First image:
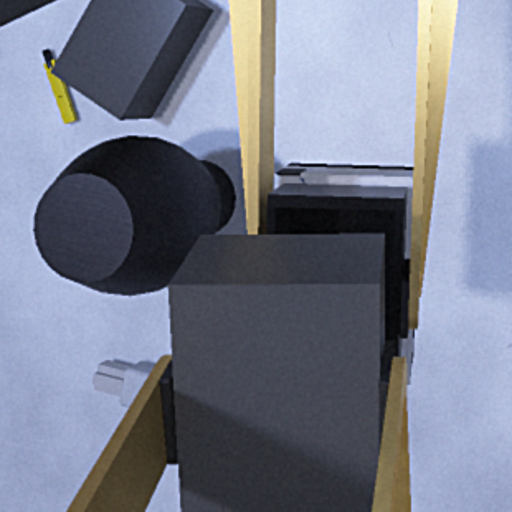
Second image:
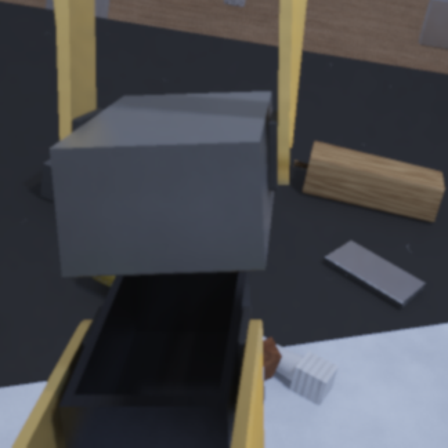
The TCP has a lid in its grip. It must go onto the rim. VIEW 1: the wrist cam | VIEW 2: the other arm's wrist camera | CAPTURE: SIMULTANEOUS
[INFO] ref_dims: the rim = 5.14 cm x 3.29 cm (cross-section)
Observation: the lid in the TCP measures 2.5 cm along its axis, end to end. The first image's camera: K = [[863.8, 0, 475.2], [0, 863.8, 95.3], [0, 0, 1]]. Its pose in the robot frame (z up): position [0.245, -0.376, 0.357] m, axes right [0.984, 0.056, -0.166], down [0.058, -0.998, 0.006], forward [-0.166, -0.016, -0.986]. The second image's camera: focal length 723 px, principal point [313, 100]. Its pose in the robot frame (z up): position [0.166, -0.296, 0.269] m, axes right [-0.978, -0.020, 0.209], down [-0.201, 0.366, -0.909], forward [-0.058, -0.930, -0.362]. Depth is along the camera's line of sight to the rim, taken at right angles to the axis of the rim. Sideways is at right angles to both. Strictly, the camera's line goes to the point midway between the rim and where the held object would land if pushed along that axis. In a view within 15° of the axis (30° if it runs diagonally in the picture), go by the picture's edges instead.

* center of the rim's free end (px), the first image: [332, 301]
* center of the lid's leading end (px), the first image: [296, 356]
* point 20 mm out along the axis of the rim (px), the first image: [321, 324]
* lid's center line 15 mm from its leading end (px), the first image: [286, 394]
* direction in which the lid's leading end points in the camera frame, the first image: [-0.06, -0.22, 0.97]
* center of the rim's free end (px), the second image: [167, 321]
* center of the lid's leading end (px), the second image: [186, 223]
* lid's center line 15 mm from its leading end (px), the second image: [182, 158]
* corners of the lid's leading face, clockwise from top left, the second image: [130, 189], [275, 184], [265, 270], [62, 278]
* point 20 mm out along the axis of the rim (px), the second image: [160, 246]
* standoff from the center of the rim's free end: 22.2 mm
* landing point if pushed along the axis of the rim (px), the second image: [192, 304]
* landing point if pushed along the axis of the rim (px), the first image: [311, 327]
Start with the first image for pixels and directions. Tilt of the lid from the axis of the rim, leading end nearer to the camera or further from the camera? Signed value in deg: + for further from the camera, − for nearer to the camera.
-9.7
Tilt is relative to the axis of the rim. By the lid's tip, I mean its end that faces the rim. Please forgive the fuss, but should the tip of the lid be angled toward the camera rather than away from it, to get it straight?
No
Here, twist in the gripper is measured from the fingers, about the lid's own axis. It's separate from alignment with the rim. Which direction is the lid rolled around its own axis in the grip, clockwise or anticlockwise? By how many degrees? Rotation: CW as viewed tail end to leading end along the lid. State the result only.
clockwise, 0.2 degrees
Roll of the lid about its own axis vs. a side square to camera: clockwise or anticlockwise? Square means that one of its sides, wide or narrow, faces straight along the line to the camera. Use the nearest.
anticlockwise
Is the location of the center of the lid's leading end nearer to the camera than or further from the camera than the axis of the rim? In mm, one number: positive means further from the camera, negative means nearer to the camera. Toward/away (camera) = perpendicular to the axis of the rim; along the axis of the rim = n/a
7.8
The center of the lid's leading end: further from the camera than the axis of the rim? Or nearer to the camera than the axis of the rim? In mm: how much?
further, 7.8 mm
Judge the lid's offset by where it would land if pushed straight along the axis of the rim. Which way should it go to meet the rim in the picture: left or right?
Right
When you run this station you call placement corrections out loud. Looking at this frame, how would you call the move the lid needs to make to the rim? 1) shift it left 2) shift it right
2
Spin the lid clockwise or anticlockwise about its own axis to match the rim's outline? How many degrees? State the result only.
clockwise, 1.3 degrees
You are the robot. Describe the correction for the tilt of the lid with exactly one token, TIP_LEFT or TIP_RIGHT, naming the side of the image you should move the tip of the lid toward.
TIP_RIGHT
